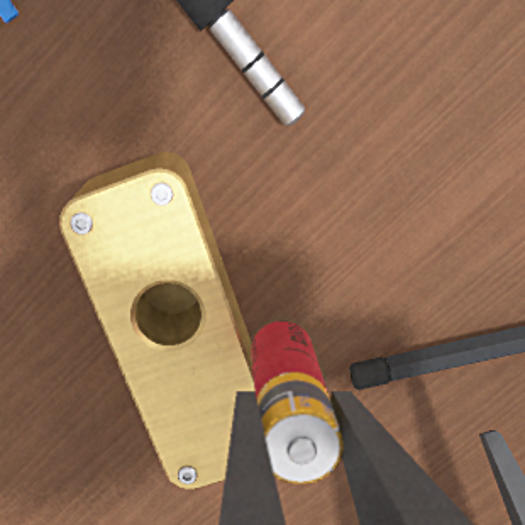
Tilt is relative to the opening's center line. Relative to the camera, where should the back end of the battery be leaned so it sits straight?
Away from the camera
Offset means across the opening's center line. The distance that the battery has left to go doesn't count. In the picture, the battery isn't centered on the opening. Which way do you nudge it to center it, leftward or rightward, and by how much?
Leftward, 26.0 mm
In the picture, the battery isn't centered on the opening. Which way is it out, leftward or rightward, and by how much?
Rightward, 26.0 mm
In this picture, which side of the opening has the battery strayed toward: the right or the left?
It has strayed toward the right.
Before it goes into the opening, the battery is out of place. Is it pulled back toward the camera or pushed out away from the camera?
Pushed out
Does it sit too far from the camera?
Yes.
